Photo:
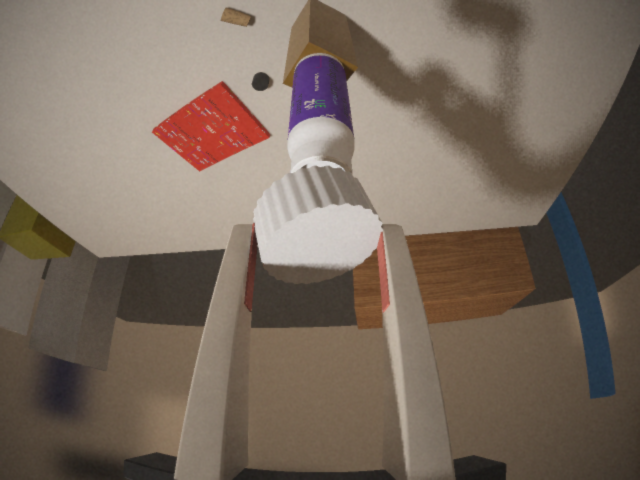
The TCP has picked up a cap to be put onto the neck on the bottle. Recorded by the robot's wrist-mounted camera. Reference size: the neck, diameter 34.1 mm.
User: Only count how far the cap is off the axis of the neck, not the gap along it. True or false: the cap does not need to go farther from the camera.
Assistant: False
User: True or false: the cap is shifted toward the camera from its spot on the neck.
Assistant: True
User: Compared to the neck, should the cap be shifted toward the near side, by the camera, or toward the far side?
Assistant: Toward the far side, 41.5 mm.
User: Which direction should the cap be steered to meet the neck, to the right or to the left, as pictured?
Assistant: It should be steered to the right.
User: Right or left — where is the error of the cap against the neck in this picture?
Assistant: Left
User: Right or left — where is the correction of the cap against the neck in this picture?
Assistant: Right
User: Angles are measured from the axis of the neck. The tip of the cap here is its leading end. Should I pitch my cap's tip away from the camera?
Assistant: No.
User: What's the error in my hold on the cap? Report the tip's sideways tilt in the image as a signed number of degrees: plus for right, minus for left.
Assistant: -16°
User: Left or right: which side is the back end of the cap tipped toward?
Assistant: Right
